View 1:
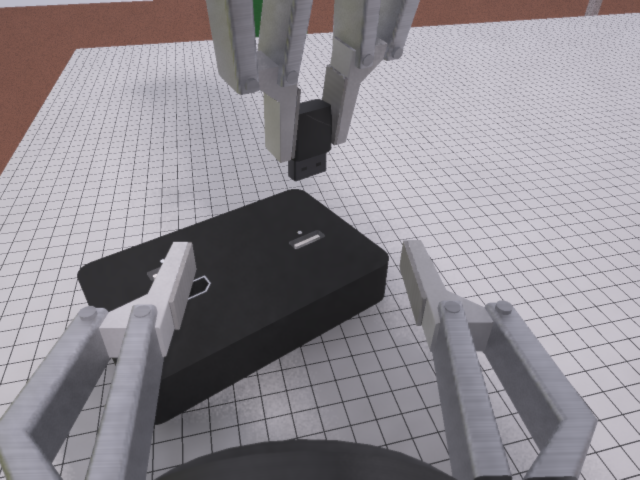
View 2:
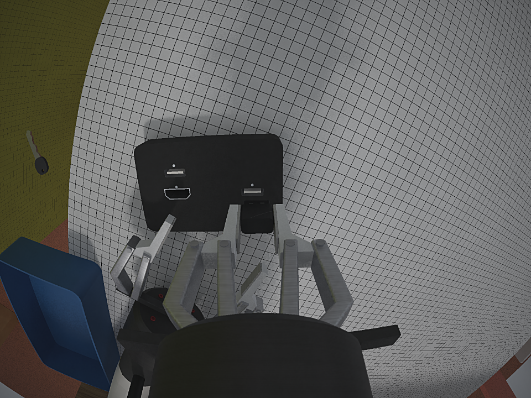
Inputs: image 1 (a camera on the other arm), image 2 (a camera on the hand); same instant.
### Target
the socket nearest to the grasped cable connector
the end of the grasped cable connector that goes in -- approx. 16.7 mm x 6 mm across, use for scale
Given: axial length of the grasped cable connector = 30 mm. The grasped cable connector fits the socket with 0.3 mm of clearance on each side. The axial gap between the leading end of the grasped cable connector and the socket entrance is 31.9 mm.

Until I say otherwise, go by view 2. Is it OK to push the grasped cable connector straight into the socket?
Not yet. Move the grasped cable connector 3 mm to the left and 4 mm further from the camera. Then push it straight in.
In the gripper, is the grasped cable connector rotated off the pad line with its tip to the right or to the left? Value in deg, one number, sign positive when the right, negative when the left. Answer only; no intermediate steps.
0
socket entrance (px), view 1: (307, 239)
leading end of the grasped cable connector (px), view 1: (307, 173)
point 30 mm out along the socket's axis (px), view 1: (306, 183)
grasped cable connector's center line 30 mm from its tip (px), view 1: (307, 106)
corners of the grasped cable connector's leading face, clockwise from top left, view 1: (287, 176), (319, 165), (327, 171), (295, 182)
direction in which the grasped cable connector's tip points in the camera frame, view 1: [0.00, 0.81, 0.59]
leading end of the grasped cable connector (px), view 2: (256, 204)
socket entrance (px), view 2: (252, 192)
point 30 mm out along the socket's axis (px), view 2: (252, 208)
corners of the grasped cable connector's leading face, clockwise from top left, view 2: (243, 200), (269, 200), (269, 208), (244, 208)
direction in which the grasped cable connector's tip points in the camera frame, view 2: [-0.04, -0.39, 0.92]
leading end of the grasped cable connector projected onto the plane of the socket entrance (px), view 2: (256, 187)
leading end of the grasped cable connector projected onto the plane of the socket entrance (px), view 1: (308, 232)
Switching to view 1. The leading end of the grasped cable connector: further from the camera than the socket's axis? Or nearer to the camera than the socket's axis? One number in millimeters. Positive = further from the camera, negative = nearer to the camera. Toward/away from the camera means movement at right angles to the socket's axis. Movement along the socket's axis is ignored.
5
